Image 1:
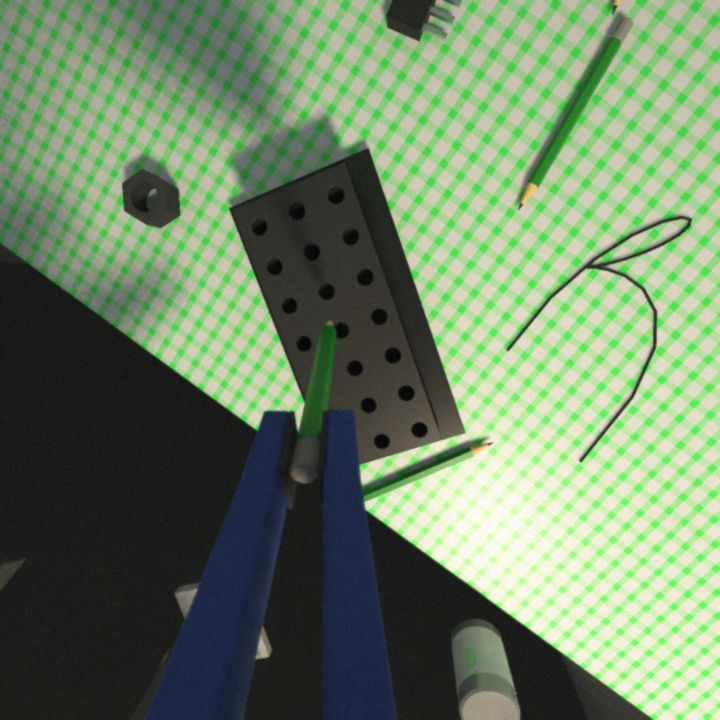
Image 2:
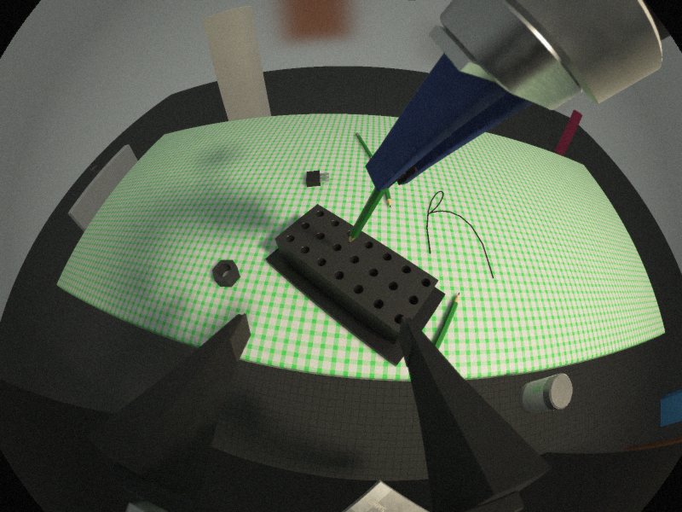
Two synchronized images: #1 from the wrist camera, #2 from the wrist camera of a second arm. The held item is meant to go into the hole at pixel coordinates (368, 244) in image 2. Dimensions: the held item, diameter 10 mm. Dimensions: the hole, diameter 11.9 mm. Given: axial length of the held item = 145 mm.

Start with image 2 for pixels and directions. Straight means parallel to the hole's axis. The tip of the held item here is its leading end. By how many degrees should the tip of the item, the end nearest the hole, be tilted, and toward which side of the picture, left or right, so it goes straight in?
15° to the right
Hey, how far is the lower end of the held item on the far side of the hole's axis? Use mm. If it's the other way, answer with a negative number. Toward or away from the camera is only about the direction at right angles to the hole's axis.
-18
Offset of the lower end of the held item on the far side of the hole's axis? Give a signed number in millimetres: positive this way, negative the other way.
-18
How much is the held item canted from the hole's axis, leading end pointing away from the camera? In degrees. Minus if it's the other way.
+10
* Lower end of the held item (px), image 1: (330, 320)
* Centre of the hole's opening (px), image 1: (379, 316)
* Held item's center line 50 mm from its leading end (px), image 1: (325, 351)
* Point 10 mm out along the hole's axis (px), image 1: (378, 317)
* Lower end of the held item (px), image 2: (349, 242)
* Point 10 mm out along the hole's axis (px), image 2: (369, 240)
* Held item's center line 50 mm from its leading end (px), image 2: (361, 221)
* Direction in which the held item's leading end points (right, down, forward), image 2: [-0.23, 0.39, 0.89]
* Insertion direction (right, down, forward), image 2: [0.02, 0.57, 0.82]
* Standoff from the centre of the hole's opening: 26 mm
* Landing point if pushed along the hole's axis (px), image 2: (349, 254)
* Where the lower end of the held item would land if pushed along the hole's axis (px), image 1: (337, 317)
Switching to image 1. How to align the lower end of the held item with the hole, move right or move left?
Right
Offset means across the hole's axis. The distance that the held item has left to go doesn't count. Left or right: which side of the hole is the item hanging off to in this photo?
left
